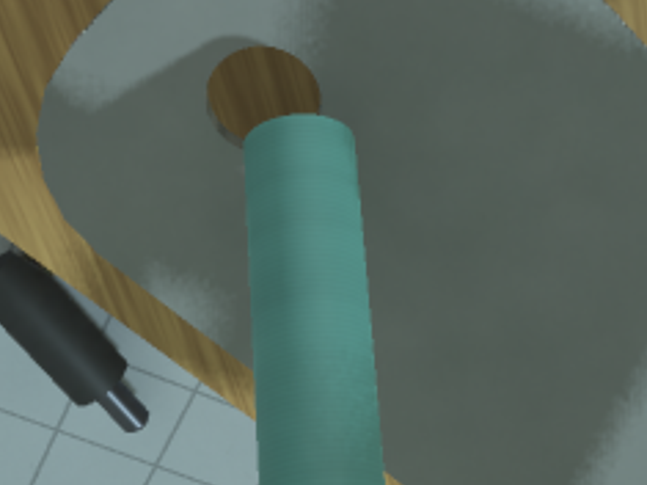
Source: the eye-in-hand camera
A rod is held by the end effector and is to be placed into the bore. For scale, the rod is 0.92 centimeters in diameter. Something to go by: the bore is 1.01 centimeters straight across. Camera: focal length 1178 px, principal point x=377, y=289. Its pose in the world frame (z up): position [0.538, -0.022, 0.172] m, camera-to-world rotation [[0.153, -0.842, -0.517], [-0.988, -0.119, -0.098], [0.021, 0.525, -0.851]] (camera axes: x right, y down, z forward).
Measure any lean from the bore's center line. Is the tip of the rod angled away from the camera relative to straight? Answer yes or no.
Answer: no

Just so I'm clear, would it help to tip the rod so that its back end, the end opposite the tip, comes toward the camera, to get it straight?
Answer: Yes

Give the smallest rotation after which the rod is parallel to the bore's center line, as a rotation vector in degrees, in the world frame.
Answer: [-9, 33, 0]

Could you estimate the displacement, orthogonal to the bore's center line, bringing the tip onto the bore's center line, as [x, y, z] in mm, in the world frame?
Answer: [0.6, 3.4, 0.0]

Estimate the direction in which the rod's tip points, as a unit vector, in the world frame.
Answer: [0.55, 0.15, -0.82]

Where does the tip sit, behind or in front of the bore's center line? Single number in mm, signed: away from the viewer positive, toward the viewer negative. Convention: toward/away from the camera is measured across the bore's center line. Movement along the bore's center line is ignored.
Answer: 0.6

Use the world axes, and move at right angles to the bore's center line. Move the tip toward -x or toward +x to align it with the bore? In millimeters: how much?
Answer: +x, 0.6 mm

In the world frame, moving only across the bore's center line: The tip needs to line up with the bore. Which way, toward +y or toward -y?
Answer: +y

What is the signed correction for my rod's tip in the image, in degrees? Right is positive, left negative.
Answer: 9°

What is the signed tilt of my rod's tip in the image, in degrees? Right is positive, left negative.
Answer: -9°
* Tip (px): x=299, y=144
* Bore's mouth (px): x=263, y=101
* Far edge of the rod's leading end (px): x=289, y=172
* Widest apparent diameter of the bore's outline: 116 px
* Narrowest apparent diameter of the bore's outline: 107 px
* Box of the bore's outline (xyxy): [205, 46, 320, 153]
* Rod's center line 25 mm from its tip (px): x=318, y=435
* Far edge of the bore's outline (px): x=257, y=153
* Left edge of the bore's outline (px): x=205, y=93
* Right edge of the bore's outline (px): x=320, y=109
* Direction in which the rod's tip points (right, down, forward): [-0.08, -0.91, 0.40]
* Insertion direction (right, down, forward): [-0.02, -0.53, 0.85]
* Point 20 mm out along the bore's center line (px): x=246, y=209
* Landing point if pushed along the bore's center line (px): x=301, y=112
